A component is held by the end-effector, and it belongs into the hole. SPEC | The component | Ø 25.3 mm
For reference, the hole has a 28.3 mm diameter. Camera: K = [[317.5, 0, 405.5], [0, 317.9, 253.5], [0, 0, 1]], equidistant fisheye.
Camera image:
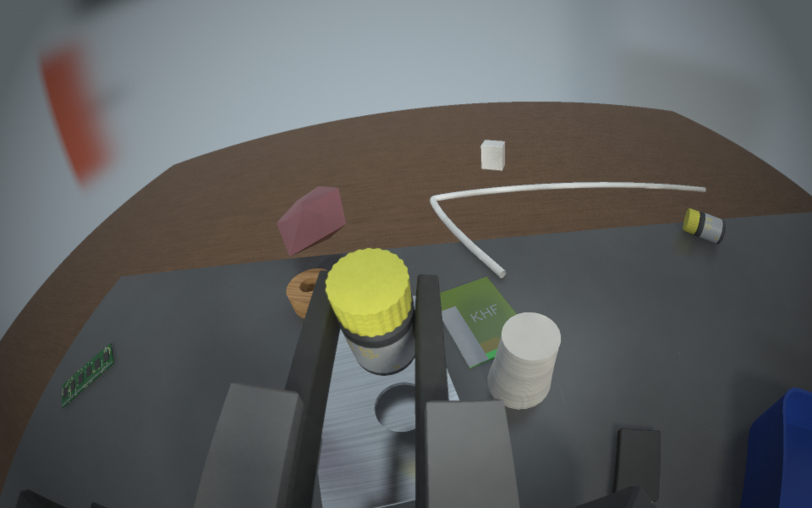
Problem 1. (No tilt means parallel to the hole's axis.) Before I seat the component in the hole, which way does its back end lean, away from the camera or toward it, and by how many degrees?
Toward the camera, by 11 degrees.

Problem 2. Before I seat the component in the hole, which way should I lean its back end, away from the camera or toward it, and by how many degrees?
Away from the camera, by 11 degrees.

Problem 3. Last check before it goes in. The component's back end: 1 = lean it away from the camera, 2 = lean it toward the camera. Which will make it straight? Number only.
1

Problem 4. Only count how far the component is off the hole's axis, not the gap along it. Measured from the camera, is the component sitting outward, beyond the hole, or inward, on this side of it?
Outward

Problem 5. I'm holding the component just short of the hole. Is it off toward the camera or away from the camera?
It's off away from the camera.
